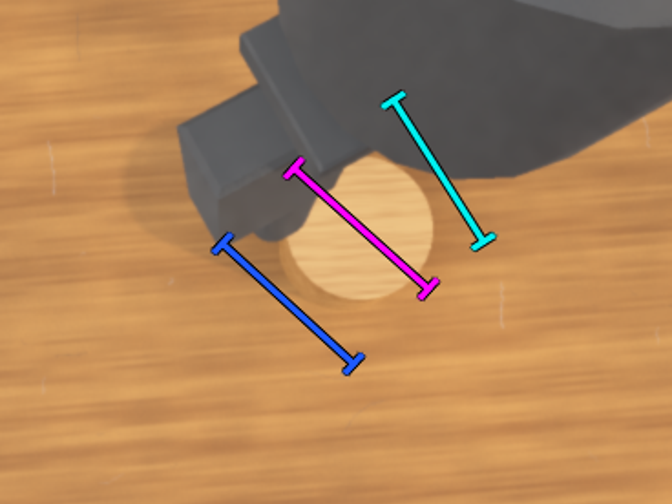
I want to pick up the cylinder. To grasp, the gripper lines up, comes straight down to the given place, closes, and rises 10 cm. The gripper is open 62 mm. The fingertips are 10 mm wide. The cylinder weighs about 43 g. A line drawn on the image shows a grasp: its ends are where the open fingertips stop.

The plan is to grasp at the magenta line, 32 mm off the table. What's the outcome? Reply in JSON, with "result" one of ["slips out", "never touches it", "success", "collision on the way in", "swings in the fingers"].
{"result": "success"}
